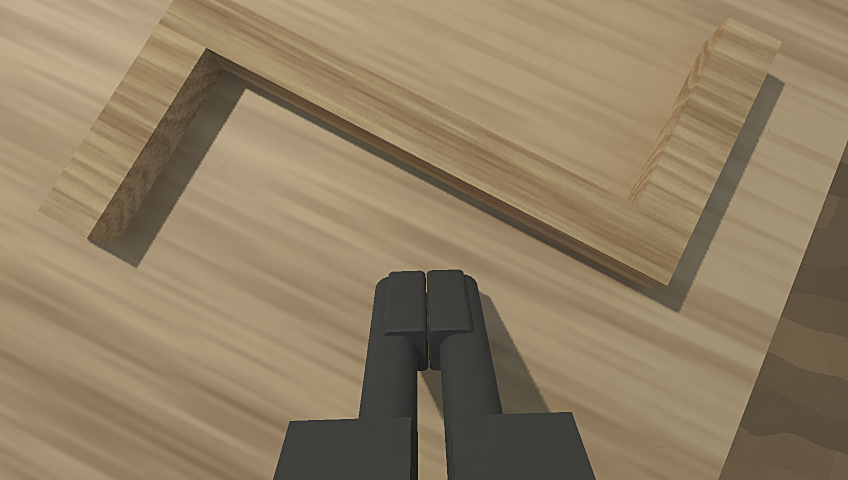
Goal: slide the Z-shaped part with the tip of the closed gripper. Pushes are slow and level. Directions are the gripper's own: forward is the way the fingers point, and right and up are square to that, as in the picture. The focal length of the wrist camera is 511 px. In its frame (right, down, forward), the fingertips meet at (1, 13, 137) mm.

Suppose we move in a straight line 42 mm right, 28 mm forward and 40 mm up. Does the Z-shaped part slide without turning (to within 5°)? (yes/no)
no

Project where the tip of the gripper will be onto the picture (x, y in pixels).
(570, 107)

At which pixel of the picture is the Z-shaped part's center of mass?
(417, 132)
